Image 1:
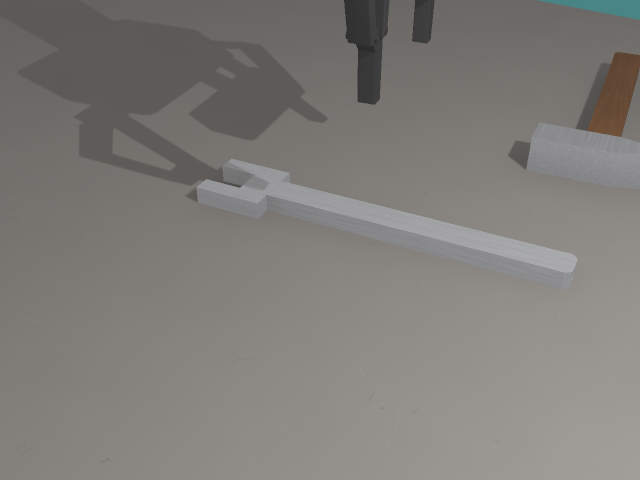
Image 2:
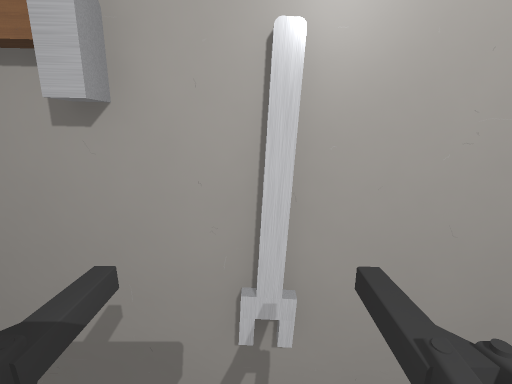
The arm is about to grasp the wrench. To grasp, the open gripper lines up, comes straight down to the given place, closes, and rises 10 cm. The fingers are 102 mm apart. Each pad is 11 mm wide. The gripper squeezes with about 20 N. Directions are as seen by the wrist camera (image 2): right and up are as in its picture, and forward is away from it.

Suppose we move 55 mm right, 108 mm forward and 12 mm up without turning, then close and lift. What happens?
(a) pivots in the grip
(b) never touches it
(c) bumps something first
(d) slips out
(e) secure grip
e

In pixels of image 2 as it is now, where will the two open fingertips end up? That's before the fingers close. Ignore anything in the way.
(250, 220) and (370, 220)

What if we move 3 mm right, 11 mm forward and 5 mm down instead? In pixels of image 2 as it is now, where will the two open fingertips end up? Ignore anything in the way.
(136, 280) and (353, 281)

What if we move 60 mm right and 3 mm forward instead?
(257, 275) and (490, 276)
